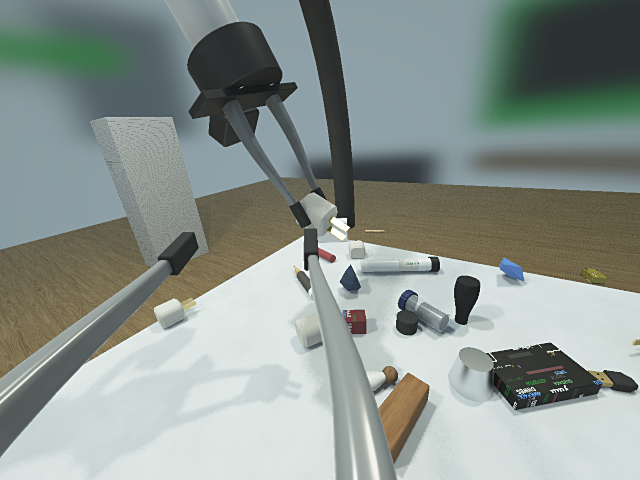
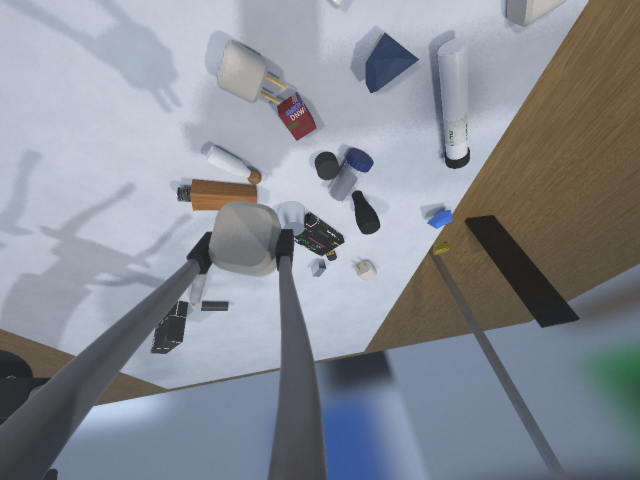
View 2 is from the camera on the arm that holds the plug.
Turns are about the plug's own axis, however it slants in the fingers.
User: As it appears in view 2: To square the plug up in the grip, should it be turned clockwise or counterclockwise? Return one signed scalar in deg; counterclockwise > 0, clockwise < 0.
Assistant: 10

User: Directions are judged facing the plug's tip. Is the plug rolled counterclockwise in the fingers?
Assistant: Yes

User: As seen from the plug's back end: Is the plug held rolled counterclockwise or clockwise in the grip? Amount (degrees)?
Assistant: Clockwise, 10 deg
